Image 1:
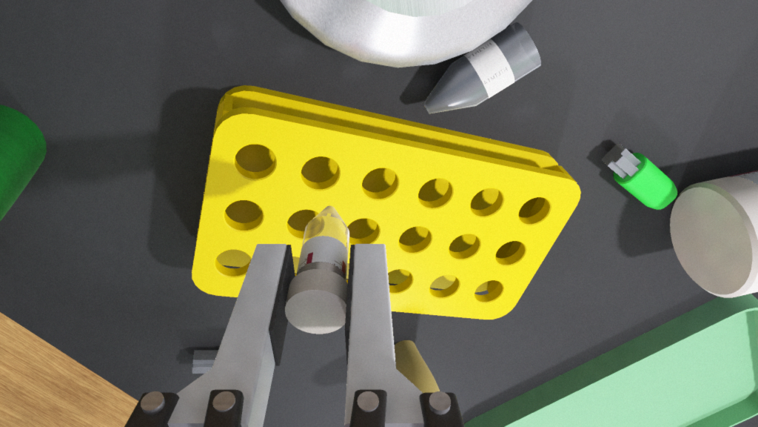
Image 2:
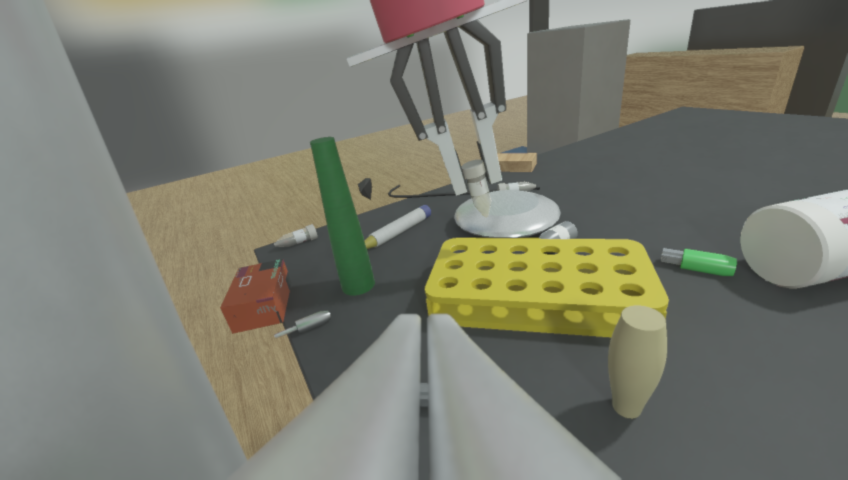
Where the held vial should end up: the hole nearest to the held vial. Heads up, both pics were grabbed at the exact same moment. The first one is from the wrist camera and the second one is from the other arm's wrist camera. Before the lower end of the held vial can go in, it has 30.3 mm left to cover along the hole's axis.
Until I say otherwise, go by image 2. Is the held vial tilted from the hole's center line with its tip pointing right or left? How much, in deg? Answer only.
11 degrees right
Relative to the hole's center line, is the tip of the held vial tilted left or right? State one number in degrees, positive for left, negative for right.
-11
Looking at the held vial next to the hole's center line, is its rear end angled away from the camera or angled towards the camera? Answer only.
towards
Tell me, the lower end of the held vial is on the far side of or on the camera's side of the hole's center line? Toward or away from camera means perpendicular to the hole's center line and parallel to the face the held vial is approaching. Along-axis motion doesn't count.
far side
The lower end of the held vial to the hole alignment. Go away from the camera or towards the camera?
towards
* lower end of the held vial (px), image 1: (330,209)
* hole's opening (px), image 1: (320,173)
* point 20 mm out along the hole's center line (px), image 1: (325,201)
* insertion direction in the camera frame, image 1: [-0.19, -0.58, 0.79]
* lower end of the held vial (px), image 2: (486,216)
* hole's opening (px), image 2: (488,249)
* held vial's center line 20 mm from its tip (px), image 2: (480,195)
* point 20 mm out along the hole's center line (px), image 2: (487,228)
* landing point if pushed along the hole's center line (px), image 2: (487,247)
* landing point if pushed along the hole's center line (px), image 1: (321,166)
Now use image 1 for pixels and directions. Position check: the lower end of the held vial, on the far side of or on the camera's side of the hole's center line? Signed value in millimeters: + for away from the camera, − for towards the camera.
-3
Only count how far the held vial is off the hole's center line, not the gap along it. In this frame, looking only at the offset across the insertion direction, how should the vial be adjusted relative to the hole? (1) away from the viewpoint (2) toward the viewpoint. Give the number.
1
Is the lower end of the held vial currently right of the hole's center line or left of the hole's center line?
right
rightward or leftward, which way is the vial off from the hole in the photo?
rightward
